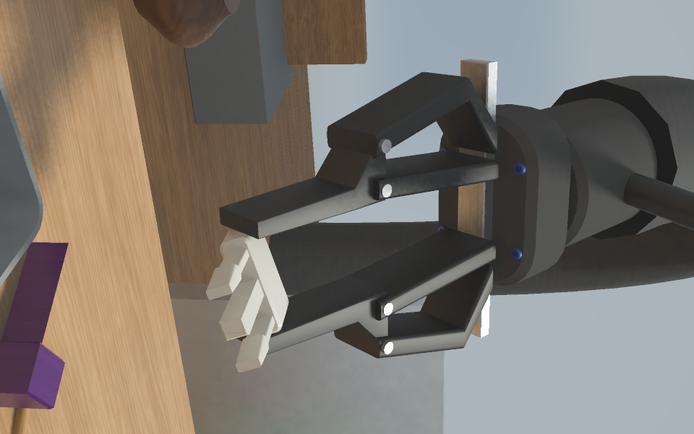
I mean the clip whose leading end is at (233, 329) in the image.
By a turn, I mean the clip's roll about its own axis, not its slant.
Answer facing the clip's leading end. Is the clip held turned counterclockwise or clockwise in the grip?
counterclockwise
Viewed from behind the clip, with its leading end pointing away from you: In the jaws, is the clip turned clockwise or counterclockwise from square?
clockwise
